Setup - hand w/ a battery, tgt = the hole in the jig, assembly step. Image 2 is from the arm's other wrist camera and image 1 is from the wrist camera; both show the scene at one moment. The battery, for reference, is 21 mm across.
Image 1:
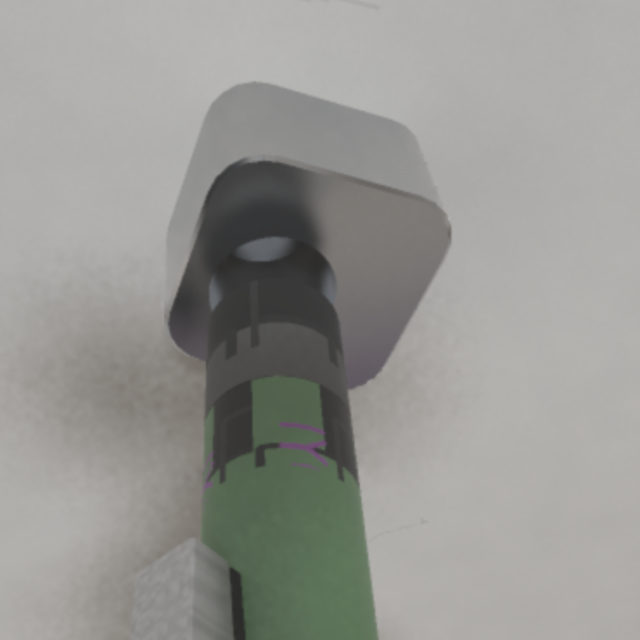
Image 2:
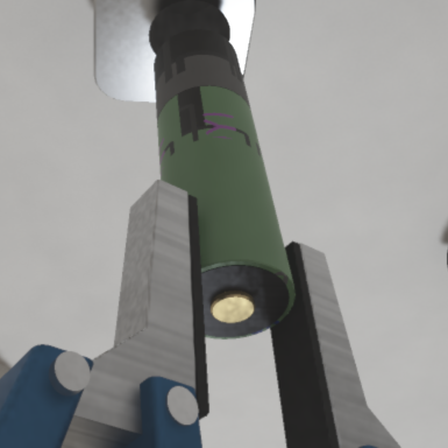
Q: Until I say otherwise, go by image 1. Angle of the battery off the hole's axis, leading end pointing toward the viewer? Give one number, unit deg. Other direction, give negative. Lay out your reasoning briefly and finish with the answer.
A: If it were straight, the battery would be seen about 36° from end-on
It's seen about 38° from end-on
Its tail end leans 38 - 36 = 2° away from the viewer, so its leading end points toward the viewer
Answer: 2
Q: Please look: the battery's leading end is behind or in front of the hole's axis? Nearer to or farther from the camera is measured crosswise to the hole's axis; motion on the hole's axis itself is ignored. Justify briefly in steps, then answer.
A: Image 1: leading end at (273,331), hole at (272,293)
Image 2: leading end at (195,65), hole at (189,35)
Let g be the gap along the axis, d the offset away from image 1's camera, and s the offset to the right in image 1
s ≈ -0.6 mm
In image 1 it looks 6.0 mm out along the axis: 0.56 g + 0.83 d = 6.0
In image 2 it looks 7.3 mm out along the axis: 0.56 g - 0.79 d + 0.23 s = 7.3
Solving: g = 12.0 mm, d = -0.9 mm
Answer: in front
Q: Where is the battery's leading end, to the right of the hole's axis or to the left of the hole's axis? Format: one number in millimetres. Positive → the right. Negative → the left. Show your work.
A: Leading end at (273,331), hole at (272,293)
Gap along the axis ≈ 12.0 mm
Pushed straight in, it lands at (268,289)
Its miss has a component of 3.9 px to the left
Scale that way ≈ 5.98 px/mm
Offset = 3.9 / 5.98 = 0.7 mm
Answer: -0.7
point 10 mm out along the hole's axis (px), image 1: (276,327)
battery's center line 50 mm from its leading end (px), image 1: (284,580)
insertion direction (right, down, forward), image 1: [0.02, -0.66, 0.75]
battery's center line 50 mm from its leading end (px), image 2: (218,213)
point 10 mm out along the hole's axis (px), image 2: (191,58)
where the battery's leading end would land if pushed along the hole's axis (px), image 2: (193,37)
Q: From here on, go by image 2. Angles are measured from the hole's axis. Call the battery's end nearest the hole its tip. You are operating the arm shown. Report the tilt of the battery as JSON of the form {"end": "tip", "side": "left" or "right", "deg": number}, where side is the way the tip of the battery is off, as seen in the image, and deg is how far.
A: {"end": "tip", "side": "left", "deg": 2}
